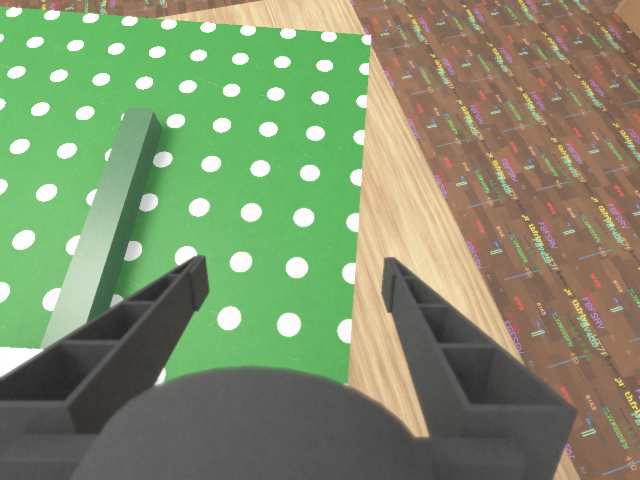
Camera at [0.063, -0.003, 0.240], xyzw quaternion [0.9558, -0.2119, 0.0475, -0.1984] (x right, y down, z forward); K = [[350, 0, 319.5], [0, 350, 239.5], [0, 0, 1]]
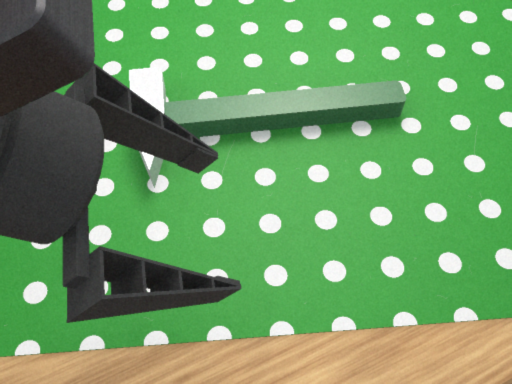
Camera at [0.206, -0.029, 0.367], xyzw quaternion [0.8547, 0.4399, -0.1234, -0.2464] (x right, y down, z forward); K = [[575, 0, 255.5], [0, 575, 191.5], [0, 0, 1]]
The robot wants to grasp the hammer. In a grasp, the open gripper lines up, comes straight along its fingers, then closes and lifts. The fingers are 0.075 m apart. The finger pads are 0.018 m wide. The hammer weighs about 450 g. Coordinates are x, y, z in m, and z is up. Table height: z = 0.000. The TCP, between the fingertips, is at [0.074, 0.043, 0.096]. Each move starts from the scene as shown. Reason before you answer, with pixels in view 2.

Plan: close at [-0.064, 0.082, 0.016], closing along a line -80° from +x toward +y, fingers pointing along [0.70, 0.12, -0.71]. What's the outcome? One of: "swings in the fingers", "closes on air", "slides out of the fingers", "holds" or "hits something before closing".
Open fingertips: [129, 149] and [202, 95]
Their height above the table: 0.016 m
Way in: clear.
The fingers overlap it by 0.022 m from their tips.
They meet a corner or a slope.
That's too steep for friction to hold.
Answer: slides out of the fingers

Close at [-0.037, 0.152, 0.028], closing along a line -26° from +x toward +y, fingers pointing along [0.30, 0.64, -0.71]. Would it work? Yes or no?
Open fingertips: [251, 58] and [269, 130]
Their height above the table: 0.028 m
Way in: clear.
Between the pads: nothing. They close 0.004 m short of it.
Answer: No

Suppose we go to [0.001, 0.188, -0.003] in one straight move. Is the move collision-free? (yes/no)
Path of the gripper's tip: [217, 223] to [323, 128]
Height above the table: 0.096 m to -0.003 m
After 0.136 m, a finger hits the hammer at [282, 113].
Answer: no

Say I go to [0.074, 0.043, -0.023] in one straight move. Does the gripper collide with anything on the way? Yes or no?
Path of the gripper's tip: [217, 223] to [226, 304]
Height above the table: 0.096 m to -0.023 m
After 0.091 m, a finger hits the table at [224, 350].
Answer: Yes

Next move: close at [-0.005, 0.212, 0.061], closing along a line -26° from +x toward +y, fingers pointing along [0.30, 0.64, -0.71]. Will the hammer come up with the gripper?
Open fingertips: [339, 19] and [366, 91]
Their height above the table: 0.061 m
Way in: clear.
Between the pads: nothing. They close 0.051 m to the side of it.
Answer: No

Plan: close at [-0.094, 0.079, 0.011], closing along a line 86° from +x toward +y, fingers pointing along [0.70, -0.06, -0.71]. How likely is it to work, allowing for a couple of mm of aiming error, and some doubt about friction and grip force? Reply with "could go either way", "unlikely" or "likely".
Open fingertips: [102, 121] and [186, 84]
Their height above the table: 0.011 m
Way in: clear.
The fingers overlap it by 0.028 m from their tips.
Width at the pads: 0.035 m
Once gripped, the pads press on it head-on.
Weight: about 450 g
Center of mass: [165, 116]
The pads can hold that.
Answer: likely

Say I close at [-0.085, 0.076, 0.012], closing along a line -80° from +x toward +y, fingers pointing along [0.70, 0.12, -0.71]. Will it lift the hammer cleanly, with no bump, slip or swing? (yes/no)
Open fingertips: [110, 137] and [183, 86]
Their height above the table: 0.012 m
Way in: clear.
The fingers overlap it by 0.028 m from their tips.
Width at the pads: 0.045 m
Once gripped, the pads press on it head-on.
Weight: about 450 g
Center of mass: [165, 116]
The pads can hold that.
Answer: yes
